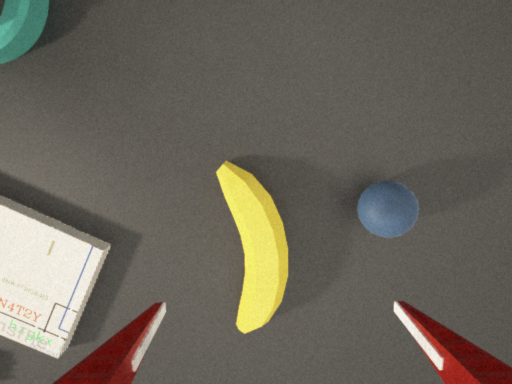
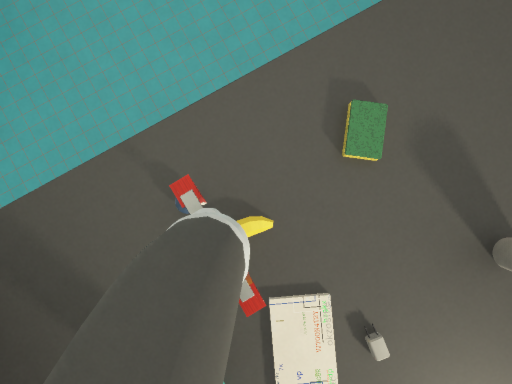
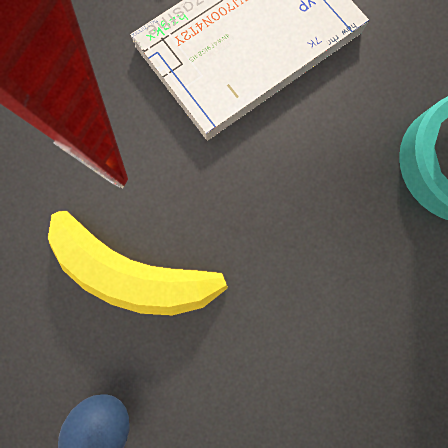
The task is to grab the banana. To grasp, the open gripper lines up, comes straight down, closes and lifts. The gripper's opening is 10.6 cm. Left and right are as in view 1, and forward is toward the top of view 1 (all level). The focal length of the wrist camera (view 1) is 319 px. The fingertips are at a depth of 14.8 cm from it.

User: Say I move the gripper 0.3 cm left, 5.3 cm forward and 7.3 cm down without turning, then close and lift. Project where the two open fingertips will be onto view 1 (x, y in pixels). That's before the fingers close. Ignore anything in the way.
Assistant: (189, 174) and (349, 173)

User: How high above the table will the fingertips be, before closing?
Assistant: 1.5 cm

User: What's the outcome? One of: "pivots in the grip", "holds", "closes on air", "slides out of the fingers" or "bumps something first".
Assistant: slides out of the fingers
